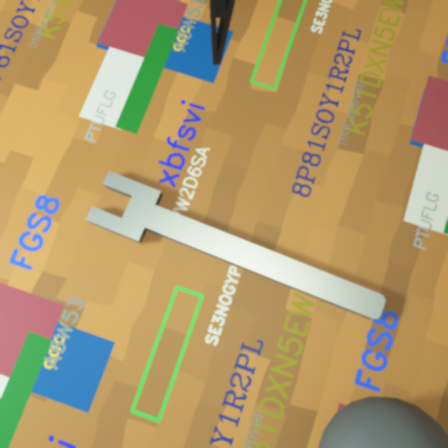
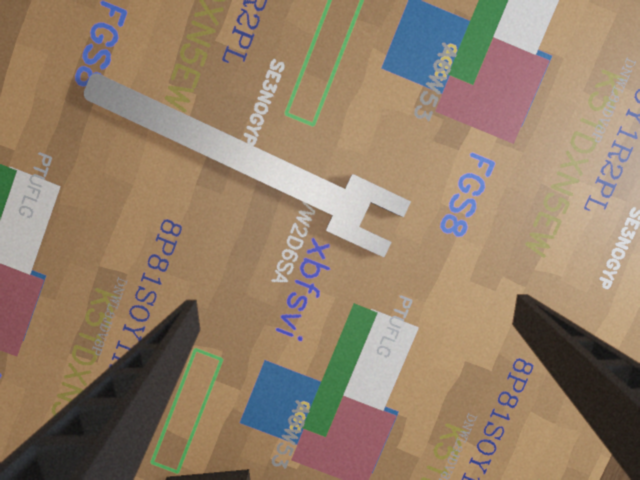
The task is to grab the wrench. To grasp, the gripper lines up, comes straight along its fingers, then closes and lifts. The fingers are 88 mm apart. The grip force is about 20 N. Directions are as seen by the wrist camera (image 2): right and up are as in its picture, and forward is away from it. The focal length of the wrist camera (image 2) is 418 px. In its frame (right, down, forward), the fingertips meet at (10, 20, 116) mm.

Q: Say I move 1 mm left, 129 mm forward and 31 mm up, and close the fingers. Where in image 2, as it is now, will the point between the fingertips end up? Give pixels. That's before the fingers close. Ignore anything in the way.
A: (334, 221)

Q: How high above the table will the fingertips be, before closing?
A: 6 mm

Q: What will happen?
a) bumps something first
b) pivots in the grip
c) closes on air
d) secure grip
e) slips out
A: d

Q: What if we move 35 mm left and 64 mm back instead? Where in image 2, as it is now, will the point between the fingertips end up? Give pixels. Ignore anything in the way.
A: (120, 400)

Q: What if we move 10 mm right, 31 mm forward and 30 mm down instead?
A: (376, 382)

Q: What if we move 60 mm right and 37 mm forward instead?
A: (509, 293)

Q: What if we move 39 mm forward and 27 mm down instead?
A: (347, 367)

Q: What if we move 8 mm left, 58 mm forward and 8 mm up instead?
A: (326, 268)

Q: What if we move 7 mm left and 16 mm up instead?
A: (329, 255)

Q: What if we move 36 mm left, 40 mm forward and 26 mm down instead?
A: (250, 364)

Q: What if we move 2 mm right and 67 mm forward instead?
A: (347, 285)
